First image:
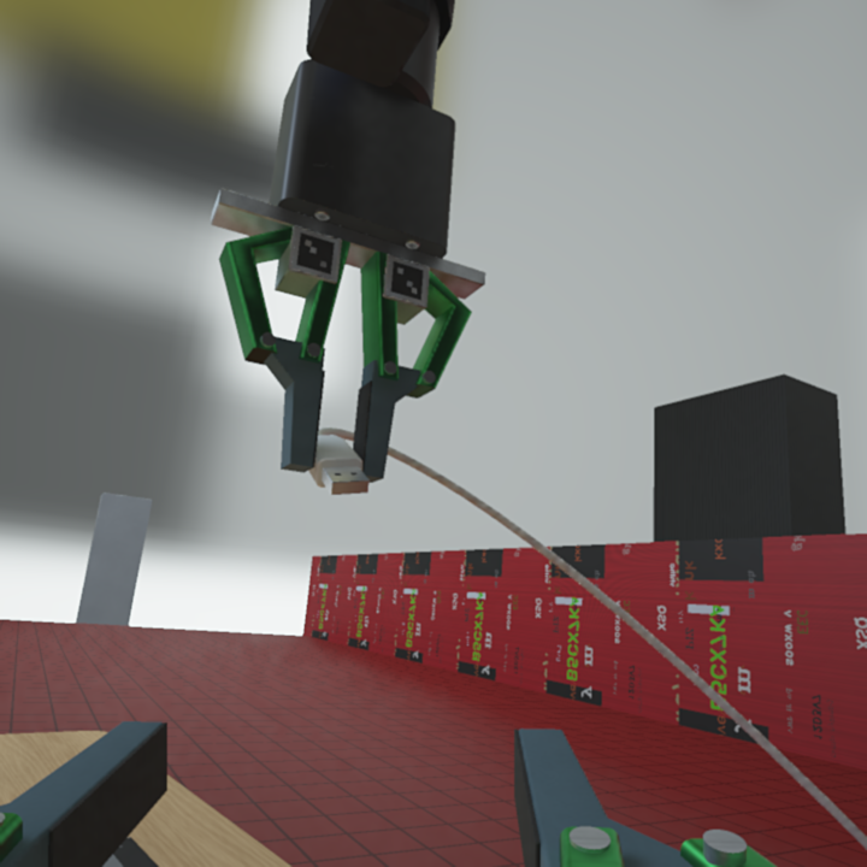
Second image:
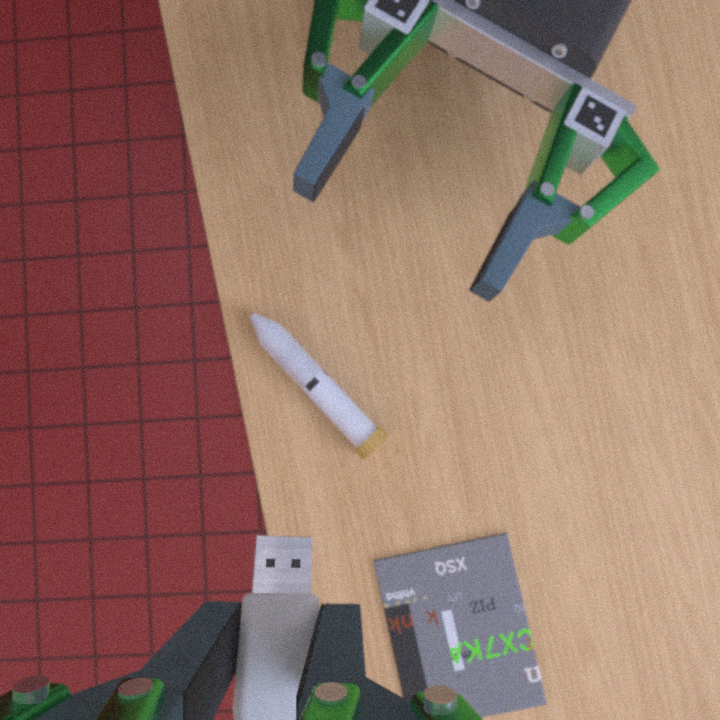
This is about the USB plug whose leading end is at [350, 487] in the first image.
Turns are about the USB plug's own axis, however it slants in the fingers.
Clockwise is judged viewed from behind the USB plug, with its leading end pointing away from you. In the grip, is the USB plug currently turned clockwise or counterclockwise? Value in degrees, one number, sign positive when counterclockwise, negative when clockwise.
-11
